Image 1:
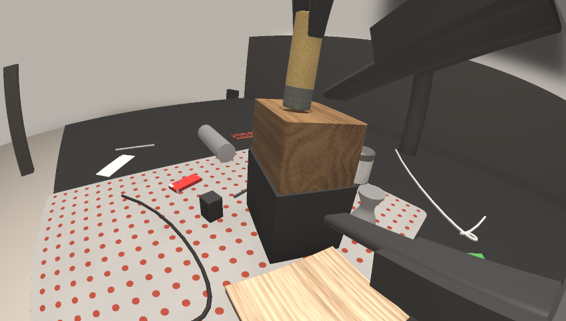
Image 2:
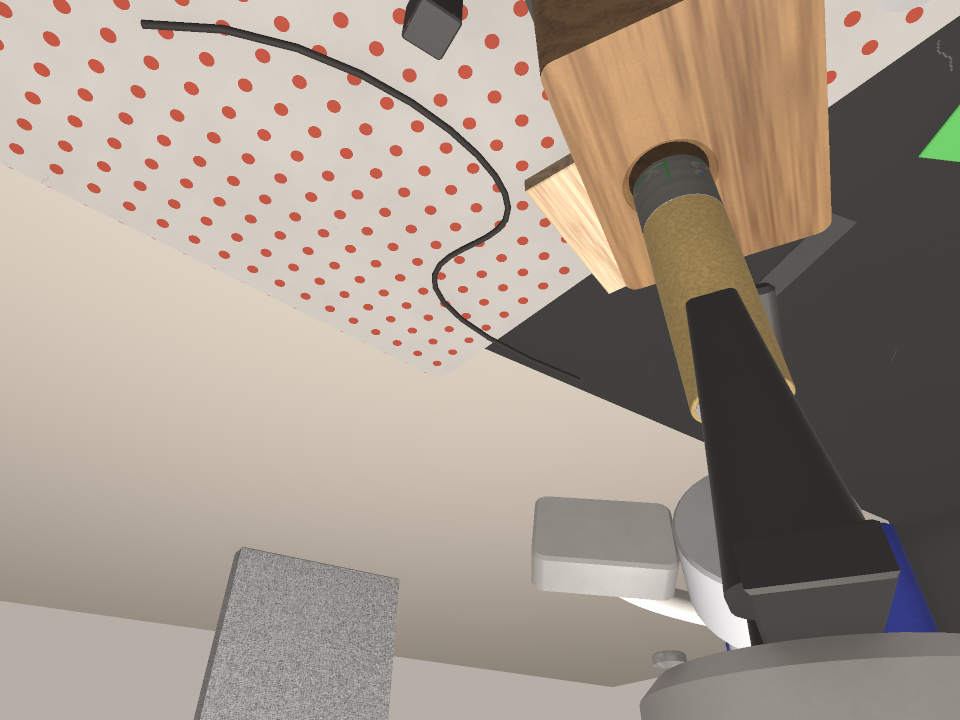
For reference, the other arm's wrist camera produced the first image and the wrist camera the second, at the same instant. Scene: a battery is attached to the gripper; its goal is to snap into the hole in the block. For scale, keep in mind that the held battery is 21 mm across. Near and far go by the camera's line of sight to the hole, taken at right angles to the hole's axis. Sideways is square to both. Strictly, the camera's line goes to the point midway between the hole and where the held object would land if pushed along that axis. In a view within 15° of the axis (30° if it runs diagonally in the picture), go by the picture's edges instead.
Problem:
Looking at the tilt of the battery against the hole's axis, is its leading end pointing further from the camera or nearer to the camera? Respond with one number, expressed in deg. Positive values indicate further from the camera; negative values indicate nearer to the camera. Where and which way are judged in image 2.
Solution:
-3
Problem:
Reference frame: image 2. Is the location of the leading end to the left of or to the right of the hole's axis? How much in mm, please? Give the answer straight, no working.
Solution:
0 mm
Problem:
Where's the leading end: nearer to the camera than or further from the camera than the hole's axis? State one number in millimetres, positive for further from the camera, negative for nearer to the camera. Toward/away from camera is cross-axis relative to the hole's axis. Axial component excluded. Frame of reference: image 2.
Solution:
0
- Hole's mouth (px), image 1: (296, 109)
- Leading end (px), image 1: (296, 107)
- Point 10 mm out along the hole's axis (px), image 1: (297, 96)
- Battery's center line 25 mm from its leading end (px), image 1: (301, 74)
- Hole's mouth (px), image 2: (669, 180)
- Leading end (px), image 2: (671, 186)
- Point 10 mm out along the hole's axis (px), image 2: (677, 203)
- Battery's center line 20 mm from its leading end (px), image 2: (687, 236)
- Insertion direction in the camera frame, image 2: [0.00, -0.79, 0.61]
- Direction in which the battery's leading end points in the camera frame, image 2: [-0.03, -0.82, 0.58]
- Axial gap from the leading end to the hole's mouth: 2 mm
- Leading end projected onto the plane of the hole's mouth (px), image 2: (669, 181)
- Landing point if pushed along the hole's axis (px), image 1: (296, 109)
